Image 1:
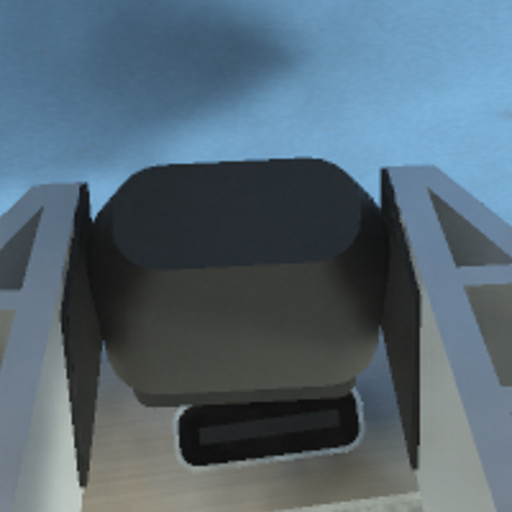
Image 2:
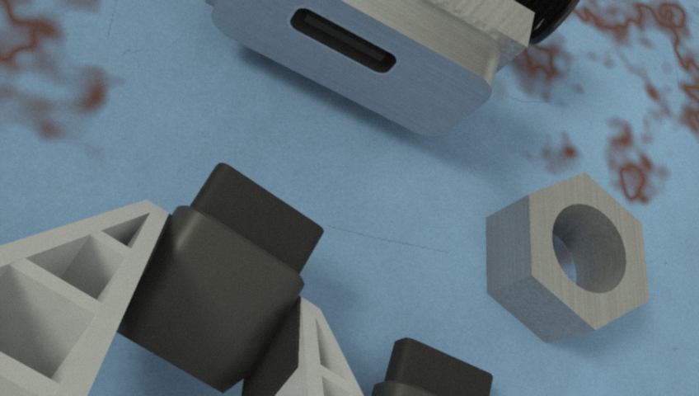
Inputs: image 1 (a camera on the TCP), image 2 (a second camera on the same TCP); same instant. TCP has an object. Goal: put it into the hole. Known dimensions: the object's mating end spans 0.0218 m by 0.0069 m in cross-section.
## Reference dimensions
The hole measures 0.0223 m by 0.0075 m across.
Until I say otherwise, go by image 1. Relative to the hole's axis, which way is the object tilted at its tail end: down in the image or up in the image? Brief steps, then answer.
Leading end at (244, 370)
30 mm back along its center line: (236, 224)
If it were straight, that would be at (186, 307)
The difference has a component of 84.3 px up in the image
At about 12.18 px/mm, that's 84.3 / 12.18 = 6.9 mm
Its tail end leans asin(6.9 / 30) = 13° that way, so its leading end points down in the image
Answer: up
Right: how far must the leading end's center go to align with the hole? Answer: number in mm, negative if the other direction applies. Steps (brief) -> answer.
Leading end at (244, 370), hole at (267, 426)
Gap along the axis ≈ 37.9 mm
Pushed straight in, it lands at (290, 422)
Its miss has a component of 23.1 px right
Scale that way ≈ 8.08 px/mm
Offset = 23.1 / 8.08 = 2.9 mm
Answer: -2.9
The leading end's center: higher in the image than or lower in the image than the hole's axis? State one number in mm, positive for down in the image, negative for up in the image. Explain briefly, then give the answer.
Leading end at (244, 370), hole at (267, 426)
Gap along the axis ≈ 37.9 mm
Pushed straight in, it lands at (290, 422)
Its miss has a component of 3.7 px up in the image
Scale that way ≈ 8.21 px/mm
Offset = 3.7 / 8.21 = 0.5 mm
Answer: -0.5
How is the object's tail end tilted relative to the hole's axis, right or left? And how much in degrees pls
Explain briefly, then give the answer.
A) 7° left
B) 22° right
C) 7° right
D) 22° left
Leading end at (244, 370)
30 mm back along its center line: (236, 224)
If it were straight, that would be at (186, 307)
The difference has a component of 46.9 px right
At about 12.33 px/mm, that's 46.9 / 12.33 = 3.8 mm
Its tail end leans asin(3.8 / 30) = 7° that way, so its leading end points left
Answer: C
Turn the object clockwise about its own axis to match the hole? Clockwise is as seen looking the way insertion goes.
no
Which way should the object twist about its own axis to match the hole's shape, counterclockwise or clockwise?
counterclockwise
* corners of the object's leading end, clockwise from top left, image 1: (133, 344), (351, 332), (357, 397), (133, 409)
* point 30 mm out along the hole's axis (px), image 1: (228, 388)
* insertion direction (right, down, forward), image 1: [0.14, 0.31, 0.94]
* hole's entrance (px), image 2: (343, 41)
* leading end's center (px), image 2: (270, 198)
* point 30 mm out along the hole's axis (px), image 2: (299, 167)
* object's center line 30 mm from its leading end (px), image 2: (176, 351)
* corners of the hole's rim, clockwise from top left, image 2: (300, 4), (400, 58), (383, 76), (286, 25)
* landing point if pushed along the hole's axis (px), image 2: (330, 35)
